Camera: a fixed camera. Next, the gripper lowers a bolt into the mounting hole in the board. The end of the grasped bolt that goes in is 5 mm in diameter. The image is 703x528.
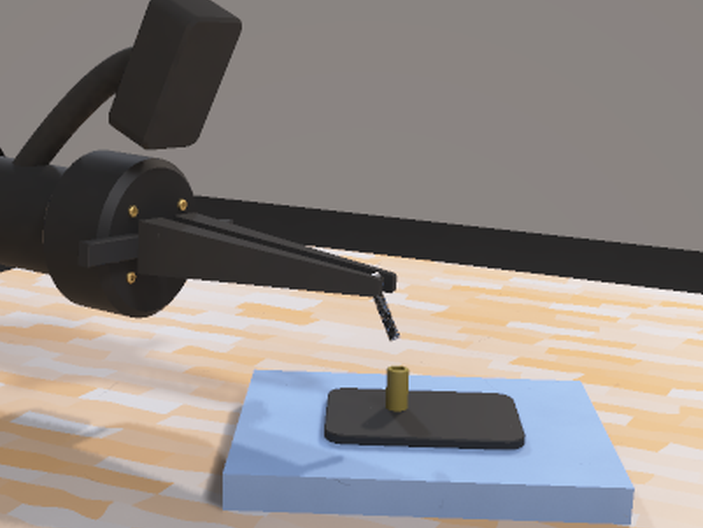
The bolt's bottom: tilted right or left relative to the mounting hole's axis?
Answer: right

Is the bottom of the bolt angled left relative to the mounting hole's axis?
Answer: no

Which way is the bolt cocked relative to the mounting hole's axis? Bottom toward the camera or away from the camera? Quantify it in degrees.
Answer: Can't tell exactly from this view: probably between 40 degrees toward and 8 degrees toward. I'd look again from closer, or from another side.

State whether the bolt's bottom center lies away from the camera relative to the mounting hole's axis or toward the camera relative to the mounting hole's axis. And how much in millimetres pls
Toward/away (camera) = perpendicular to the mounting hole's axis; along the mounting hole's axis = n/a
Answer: Hard to tell from this view: somewhere between 6 mm toward and 5 mm away. I'd look again from closer, or from another side.

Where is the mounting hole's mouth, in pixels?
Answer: [398, 368]

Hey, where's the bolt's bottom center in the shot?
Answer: [395, 338]

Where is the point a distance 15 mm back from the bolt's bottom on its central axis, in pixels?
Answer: [381, 304]

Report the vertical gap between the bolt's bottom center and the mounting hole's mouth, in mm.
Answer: 13 mm

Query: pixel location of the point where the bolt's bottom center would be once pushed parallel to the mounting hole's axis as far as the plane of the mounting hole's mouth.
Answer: [393, 369]

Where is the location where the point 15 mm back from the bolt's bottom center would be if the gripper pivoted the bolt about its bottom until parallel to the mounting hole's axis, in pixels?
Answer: [396, 302]
